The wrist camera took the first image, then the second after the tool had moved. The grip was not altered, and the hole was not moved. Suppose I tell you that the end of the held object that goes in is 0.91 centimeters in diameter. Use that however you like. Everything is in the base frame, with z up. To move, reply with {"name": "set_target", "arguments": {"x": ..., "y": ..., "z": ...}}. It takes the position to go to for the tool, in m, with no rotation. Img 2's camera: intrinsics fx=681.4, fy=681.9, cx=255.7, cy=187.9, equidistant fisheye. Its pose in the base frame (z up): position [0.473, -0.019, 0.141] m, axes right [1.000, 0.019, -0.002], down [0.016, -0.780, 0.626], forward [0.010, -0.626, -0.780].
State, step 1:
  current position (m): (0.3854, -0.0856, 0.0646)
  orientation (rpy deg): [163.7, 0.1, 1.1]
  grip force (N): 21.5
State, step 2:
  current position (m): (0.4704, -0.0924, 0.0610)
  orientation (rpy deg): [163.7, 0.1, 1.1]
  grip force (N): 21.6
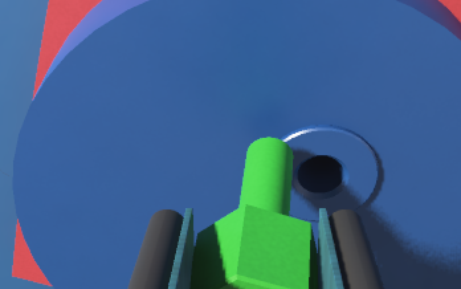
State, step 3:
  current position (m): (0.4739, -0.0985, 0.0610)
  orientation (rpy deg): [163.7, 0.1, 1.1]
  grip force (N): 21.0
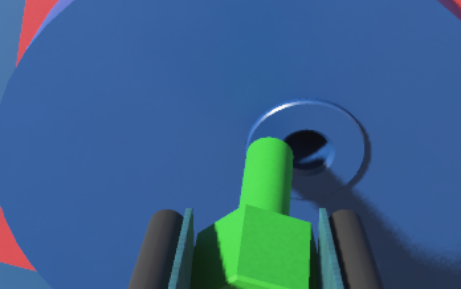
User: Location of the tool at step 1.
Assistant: (0.3854, -0.0856, 0.0646)
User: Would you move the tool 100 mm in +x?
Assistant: {"name": "set_target", "arguments": {"x": 0.5739, "y": -0.0985, "z": 0.0610}}
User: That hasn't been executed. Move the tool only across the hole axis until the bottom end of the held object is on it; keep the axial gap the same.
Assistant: {"name": "set_target", "arguments": {"x": 0.4814, "y": -0.1012, "z": 0.0610}}
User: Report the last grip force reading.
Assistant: 21.0 N
